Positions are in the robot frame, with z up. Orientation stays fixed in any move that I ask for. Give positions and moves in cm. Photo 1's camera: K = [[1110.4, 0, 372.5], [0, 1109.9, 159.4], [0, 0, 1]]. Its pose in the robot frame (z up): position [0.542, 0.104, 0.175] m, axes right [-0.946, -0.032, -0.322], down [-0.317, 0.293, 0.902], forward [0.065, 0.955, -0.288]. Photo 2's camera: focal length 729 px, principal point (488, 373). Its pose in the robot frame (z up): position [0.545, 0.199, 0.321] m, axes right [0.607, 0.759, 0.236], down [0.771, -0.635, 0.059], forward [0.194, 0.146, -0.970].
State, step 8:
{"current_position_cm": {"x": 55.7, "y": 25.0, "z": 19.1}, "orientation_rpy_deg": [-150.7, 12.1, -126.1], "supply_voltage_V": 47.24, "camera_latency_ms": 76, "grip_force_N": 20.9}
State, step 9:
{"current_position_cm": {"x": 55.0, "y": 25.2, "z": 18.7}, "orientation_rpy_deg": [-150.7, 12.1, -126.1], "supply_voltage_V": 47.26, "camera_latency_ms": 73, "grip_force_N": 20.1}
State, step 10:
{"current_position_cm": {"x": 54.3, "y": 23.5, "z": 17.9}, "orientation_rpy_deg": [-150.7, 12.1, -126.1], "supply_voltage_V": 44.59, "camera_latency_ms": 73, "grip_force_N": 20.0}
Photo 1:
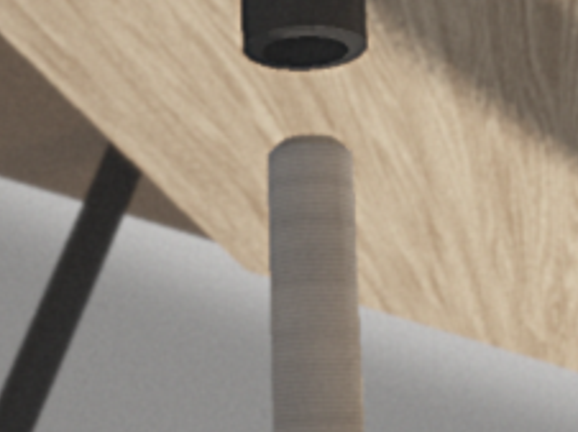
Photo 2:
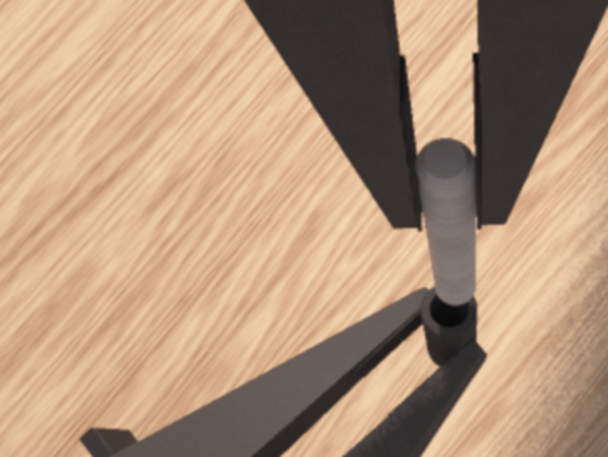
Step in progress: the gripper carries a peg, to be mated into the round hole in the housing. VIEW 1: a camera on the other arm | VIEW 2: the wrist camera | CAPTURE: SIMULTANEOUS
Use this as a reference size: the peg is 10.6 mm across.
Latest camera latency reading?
73 ms
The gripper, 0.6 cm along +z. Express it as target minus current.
{"x": 0.0, "y": 0.0, "z": 0.6}
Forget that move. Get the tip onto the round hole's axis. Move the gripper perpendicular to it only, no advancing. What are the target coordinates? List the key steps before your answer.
Now at {"x": 54.3, "y": 23.5, "z": 17.9}
Move by {"x": 0.0, "y": -0.3, "z": 0.0}
x: 54.3 + 0.0 = 54.3
y: 23.5 - 0.3 = 23.2
z: 17.9 + 0.0 = 17.9
Answer: {"x": 54.3, "y": 23.2, "z": 17.9}
